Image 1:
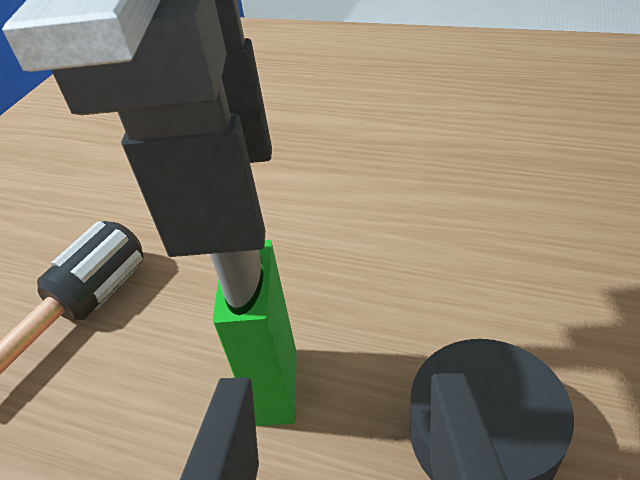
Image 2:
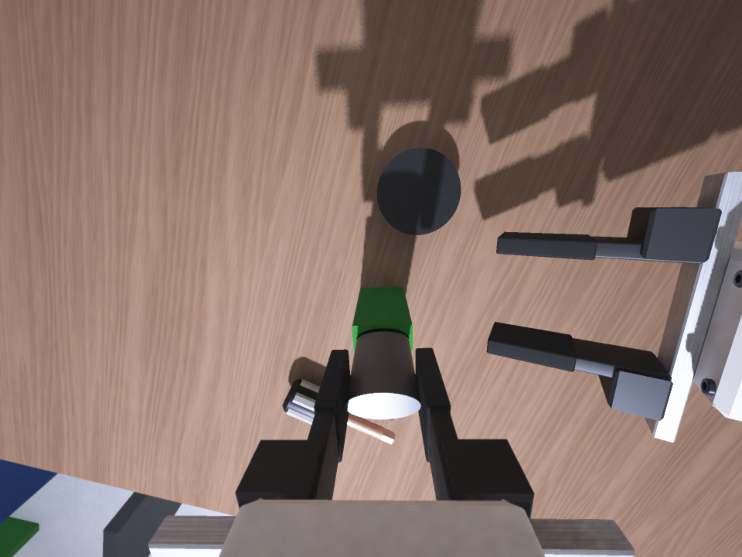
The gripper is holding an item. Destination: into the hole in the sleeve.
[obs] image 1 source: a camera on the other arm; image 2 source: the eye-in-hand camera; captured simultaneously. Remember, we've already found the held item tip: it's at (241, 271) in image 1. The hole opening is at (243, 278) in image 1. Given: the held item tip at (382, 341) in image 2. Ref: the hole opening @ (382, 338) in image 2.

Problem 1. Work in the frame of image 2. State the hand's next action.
It's lined up and straight, so guide it straight in.
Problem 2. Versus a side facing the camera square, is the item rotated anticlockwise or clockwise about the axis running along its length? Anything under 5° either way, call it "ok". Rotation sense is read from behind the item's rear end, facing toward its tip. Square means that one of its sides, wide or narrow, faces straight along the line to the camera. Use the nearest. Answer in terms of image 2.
ok
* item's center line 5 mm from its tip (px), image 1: (238, 259)
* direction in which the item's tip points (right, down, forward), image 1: [0.10, 0.71, 0.69]
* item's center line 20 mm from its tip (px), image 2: (382, 364)
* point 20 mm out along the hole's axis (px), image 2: (382, 360)
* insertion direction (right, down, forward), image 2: [0.03, -0.29, 0.96]
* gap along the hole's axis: 3.1 mm
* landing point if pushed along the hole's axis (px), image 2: (382, 338)
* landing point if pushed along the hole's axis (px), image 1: (243, 278)
